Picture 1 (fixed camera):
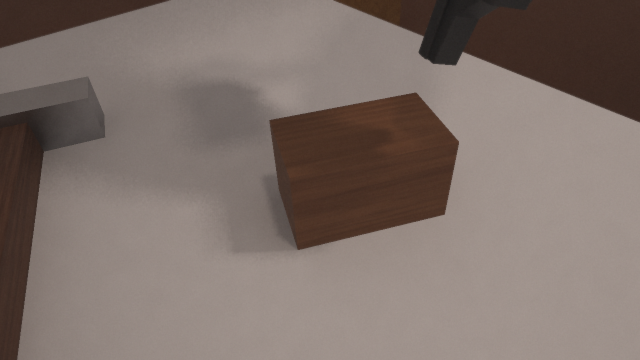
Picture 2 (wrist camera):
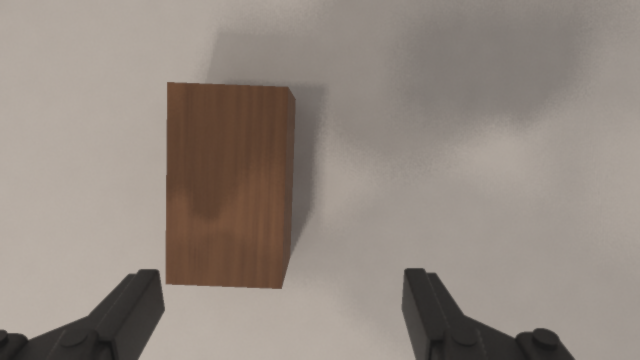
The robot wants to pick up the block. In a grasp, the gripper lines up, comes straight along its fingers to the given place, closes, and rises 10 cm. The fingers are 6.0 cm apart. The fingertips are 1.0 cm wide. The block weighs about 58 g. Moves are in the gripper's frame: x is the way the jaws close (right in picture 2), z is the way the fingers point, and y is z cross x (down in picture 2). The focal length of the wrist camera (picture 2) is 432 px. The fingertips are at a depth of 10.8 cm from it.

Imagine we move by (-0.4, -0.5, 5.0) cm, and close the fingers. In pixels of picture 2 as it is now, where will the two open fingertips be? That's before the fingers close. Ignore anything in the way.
(197, 197) and (366, 196)

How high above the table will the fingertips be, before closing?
2.3 cm

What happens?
A finger hits the block on the way in.
